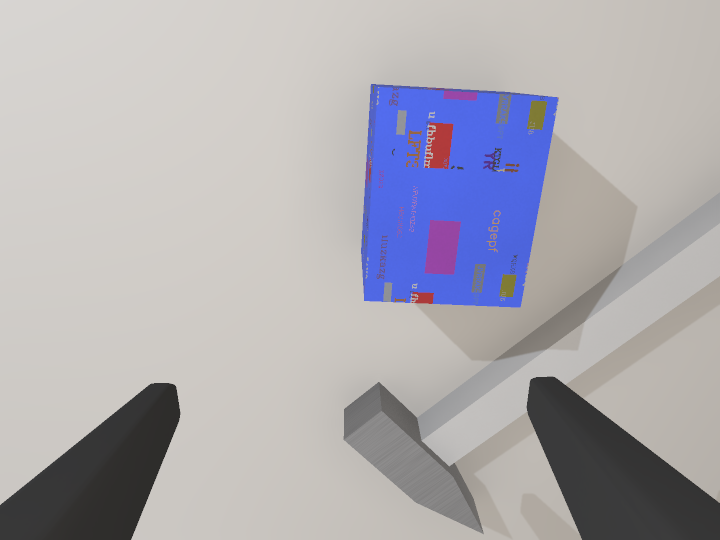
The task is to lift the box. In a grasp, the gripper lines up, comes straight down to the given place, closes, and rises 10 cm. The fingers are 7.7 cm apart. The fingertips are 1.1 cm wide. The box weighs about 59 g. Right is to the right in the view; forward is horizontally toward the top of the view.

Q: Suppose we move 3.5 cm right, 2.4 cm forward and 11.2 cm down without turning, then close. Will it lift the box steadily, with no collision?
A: Yes.

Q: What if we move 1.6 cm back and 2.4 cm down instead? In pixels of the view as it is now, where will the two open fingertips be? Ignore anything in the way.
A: (213, 398) and (493, 393)

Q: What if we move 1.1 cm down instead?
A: (192, 374) and (513, 368)

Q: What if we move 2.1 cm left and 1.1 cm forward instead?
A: (71, 355) and (436, 350)

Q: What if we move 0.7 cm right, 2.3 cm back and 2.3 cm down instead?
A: (241, 421) and (518, 416)

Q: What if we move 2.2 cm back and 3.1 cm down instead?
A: (223, 400) and (486, 395)

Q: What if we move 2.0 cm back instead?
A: (189, 471) and (518, 465)

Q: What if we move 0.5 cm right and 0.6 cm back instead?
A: (205, 424) and (547, 418)
